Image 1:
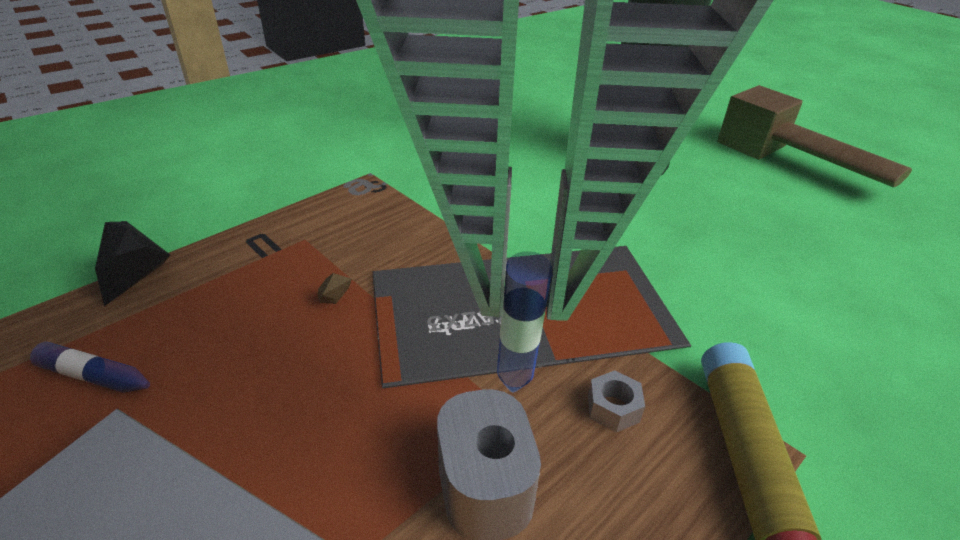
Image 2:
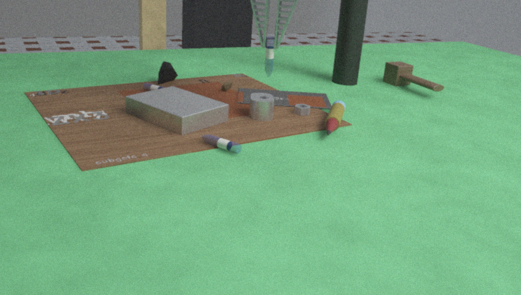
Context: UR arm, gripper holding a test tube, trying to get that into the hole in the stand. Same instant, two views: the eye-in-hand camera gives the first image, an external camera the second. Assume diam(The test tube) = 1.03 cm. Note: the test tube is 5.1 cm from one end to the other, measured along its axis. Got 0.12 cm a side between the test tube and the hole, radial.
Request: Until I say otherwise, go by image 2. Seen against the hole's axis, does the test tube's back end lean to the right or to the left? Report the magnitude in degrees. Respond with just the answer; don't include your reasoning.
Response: Left, 1°
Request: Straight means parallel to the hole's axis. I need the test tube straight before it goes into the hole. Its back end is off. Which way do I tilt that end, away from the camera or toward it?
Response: Away from the camera.
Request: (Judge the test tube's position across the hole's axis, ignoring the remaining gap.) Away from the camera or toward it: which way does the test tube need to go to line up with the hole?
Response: away
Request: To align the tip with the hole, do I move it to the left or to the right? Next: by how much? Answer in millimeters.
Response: Left, 3.6 mm
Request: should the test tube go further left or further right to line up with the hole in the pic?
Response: further left
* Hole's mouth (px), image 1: [495, 441]
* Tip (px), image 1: [513, 388]
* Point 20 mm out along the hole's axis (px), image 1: [497, 401]
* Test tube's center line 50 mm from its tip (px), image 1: [528, 271]
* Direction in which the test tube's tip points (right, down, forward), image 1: [-0.03, 0.67, 0.74]
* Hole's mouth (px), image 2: [263, 97]
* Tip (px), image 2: [268, 76]
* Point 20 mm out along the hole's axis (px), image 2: [265, 82]
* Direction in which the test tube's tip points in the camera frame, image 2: [-0.04, 0.86, 0.51]
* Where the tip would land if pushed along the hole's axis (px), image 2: [266, 98]
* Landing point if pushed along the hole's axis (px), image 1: [507, 446]
